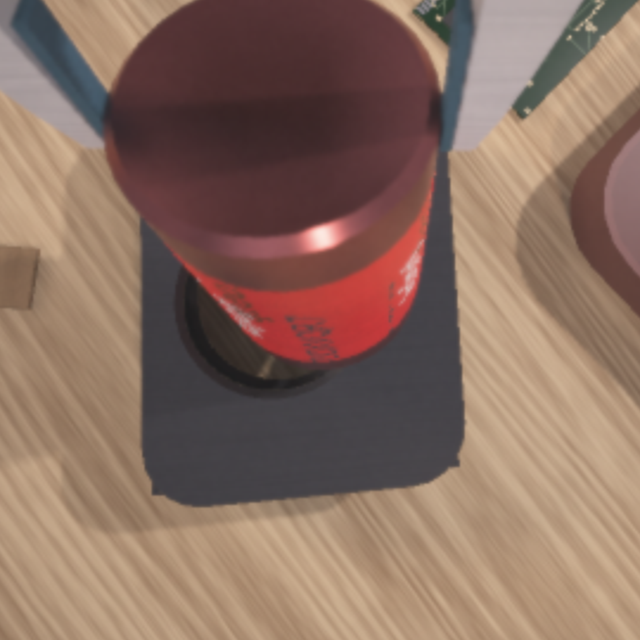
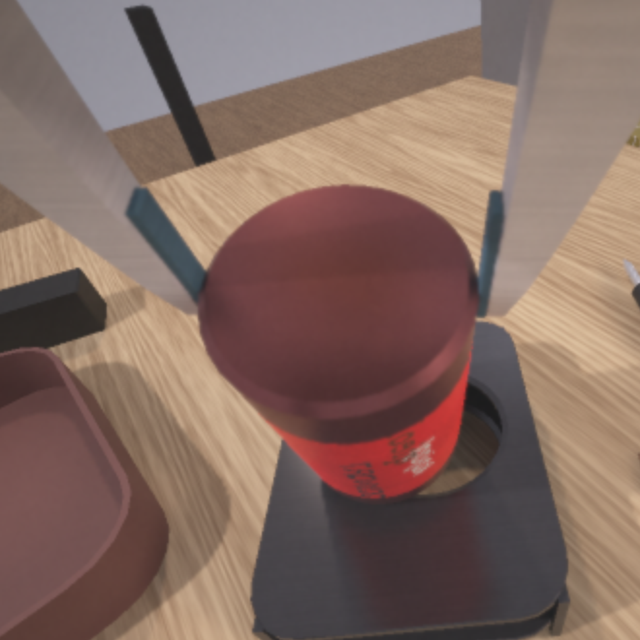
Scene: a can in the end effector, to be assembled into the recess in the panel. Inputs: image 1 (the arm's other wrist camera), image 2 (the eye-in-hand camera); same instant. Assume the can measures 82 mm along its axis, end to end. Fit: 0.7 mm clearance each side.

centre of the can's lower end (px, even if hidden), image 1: (326, 278)
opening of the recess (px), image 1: (275, 298)
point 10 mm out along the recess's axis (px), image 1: (272, 299)
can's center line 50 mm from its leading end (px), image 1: (302, 193)
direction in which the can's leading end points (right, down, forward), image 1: [-0.01, 0.43, 0.90]
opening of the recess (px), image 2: (428, 426)
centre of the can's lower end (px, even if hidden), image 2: (383, 428)
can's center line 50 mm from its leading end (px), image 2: (362, 361)
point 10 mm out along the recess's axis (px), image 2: (425, 408)
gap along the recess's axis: 7.9 mm
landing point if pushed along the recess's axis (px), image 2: (387, 442)
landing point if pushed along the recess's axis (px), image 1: (326, 278)
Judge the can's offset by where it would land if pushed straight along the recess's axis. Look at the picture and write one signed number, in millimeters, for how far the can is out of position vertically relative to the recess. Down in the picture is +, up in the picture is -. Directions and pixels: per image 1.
-5.7 mm
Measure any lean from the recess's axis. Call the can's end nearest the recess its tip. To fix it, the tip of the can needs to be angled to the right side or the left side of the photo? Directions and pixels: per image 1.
It needs to be angled to the left side.
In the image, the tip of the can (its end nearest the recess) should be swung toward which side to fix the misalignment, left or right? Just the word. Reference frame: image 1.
left
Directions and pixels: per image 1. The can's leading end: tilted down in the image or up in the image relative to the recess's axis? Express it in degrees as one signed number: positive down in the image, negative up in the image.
19
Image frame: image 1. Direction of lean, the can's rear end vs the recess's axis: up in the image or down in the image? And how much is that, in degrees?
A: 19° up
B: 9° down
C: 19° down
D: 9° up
A
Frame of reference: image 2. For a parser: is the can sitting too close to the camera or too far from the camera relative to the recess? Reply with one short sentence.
It is too close to the camera.
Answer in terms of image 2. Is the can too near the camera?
Yes
